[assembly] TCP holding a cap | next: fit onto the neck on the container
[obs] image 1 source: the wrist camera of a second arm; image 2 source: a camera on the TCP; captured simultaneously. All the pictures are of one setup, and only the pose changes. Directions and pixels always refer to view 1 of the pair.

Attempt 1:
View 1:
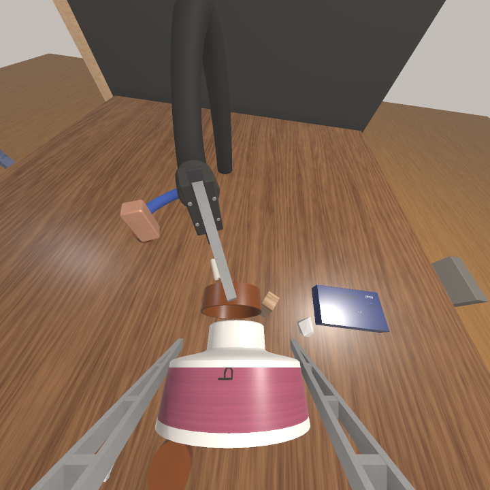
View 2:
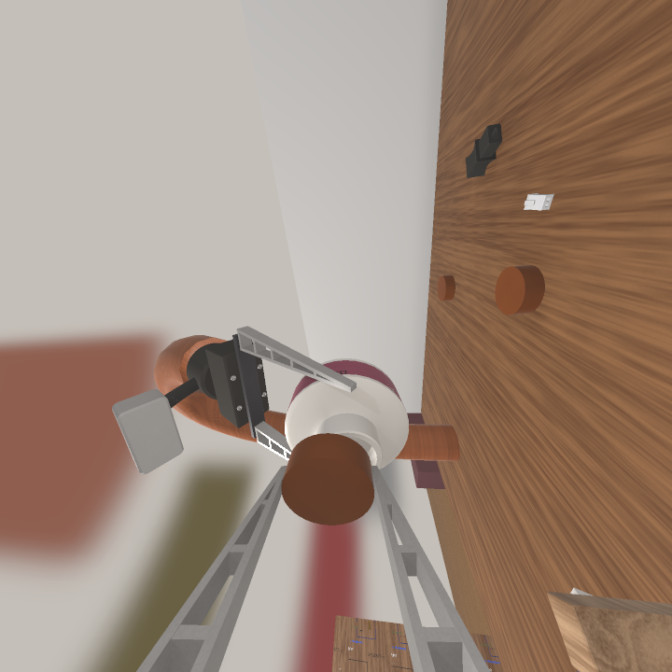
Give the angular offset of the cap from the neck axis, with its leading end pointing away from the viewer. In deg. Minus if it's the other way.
2

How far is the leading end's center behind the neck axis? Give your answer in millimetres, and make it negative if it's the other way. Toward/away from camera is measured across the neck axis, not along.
-10.8

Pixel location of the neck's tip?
[236, 326]

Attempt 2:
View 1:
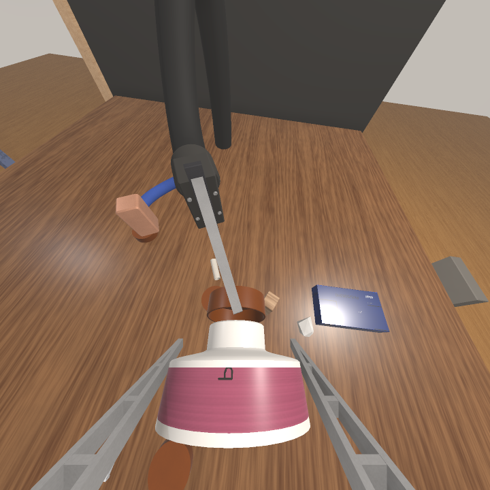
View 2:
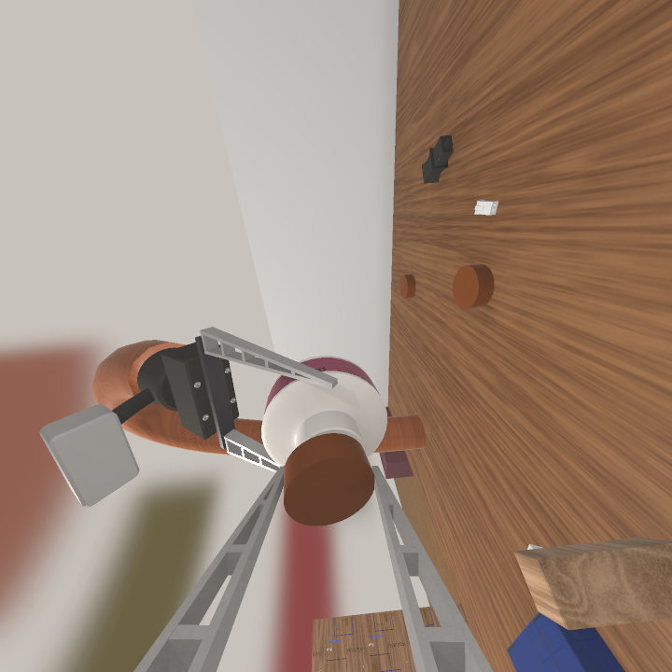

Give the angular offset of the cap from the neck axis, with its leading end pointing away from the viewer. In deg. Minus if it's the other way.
-4

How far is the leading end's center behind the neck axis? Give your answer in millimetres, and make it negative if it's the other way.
-4.1

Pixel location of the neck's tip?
[236, 326]

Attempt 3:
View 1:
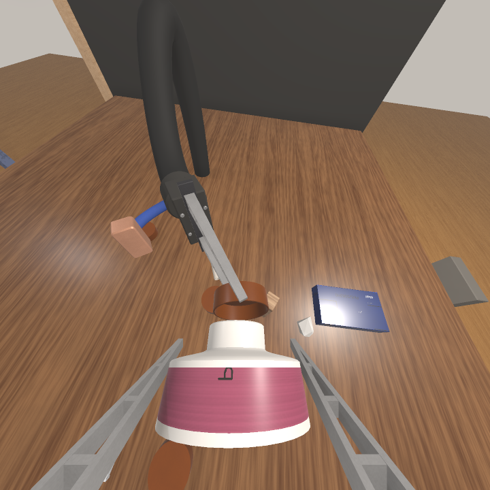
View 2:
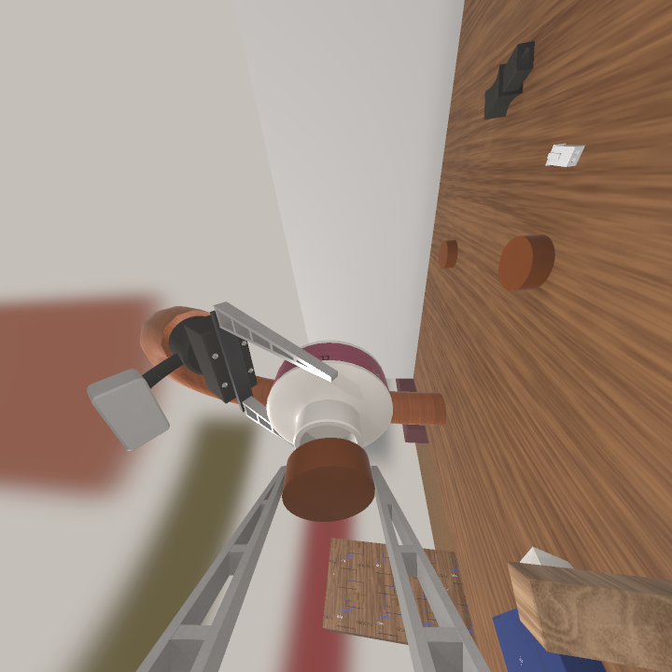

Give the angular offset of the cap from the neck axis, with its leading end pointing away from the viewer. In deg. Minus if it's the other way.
-4

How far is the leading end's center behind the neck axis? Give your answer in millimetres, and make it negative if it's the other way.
0.1

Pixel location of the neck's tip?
[236, 326]

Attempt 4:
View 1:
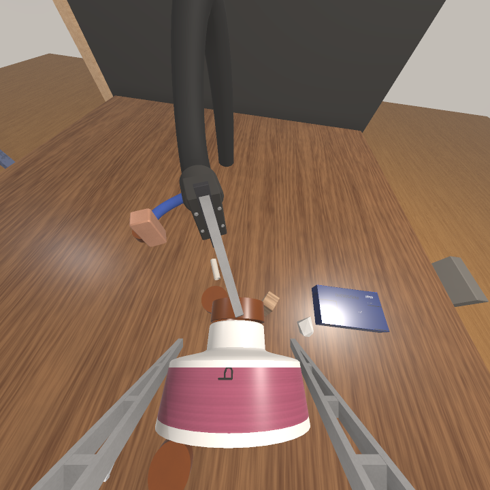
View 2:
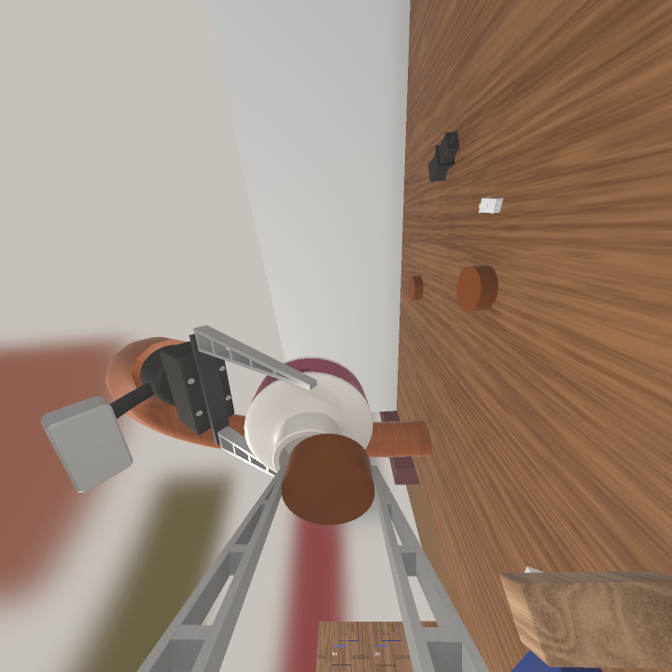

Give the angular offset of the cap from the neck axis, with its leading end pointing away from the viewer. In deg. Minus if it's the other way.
5

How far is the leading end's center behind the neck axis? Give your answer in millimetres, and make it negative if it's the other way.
12.1

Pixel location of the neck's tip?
[236, 326]
